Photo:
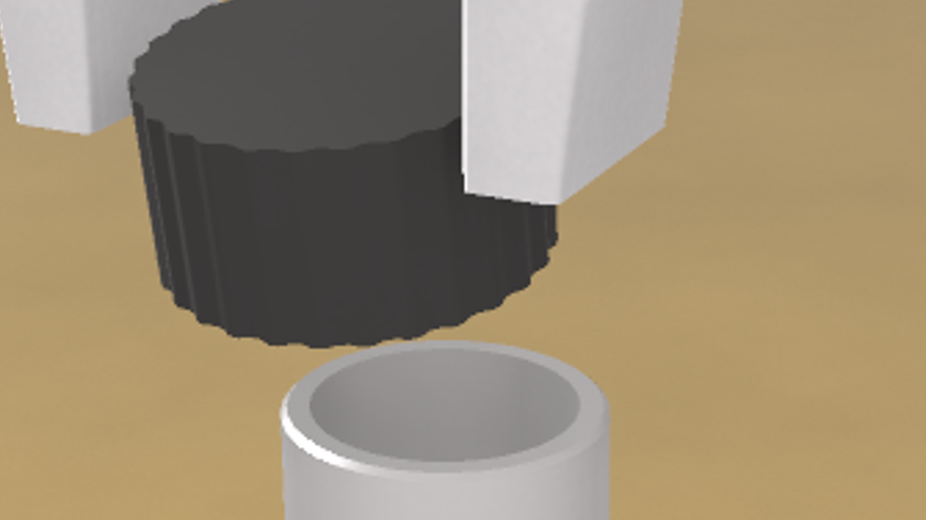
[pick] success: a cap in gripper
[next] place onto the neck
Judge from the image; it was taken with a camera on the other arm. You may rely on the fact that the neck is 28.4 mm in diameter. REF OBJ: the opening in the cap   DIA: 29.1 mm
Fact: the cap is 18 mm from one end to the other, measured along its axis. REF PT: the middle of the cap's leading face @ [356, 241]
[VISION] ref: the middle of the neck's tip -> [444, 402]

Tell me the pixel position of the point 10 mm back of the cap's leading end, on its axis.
[344, 137]

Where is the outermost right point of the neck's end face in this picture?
[602, 399]

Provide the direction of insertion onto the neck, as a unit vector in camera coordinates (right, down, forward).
[0.05, 0.94, 0.33]

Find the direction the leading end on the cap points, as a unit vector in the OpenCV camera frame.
[0.13, 0.88, 0.46]

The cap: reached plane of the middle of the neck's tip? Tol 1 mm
No

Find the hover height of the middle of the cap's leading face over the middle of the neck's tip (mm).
14.5

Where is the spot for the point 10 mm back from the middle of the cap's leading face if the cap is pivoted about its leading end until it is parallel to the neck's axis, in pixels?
[353, 129]

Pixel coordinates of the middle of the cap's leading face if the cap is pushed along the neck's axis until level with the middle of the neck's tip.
[360, 397]

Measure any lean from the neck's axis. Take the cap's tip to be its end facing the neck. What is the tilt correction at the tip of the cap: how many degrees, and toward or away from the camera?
9° toward the camera

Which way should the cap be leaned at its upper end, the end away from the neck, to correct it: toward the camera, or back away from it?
Back away from it

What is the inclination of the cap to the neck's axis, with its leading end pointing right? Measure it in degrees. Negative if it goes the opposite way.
4

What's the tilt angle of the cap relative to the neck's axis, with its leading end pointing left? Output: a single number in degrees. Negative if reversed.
-4

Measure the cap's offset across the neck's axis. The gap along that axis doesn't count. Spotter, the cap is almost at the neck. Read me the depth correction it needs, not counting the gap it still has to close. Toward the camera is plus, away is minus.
+1.3 mm

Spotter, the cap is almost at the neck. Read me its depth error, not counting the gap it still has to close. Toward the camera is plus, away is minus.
-1.3 mm

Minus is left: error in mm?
-7.2 mm

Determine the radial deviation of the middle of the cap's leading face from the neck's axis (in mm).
7.3
